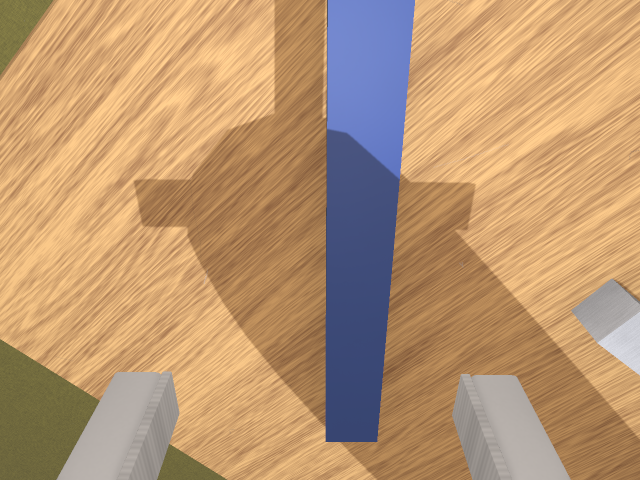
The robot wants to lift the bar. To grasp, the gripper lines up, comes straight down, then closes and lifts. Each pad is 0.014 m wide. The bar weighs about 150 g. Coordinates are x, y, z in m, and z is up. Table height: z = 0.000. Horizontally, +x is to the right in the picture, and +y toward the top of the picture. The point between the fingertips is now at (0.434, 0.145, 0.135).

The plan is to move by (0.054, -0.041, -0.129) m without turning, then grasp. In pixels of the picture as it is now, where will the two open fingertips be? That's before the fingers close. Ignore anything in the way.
(355, 264) and (481, 265)

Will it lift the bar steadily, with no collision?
No.
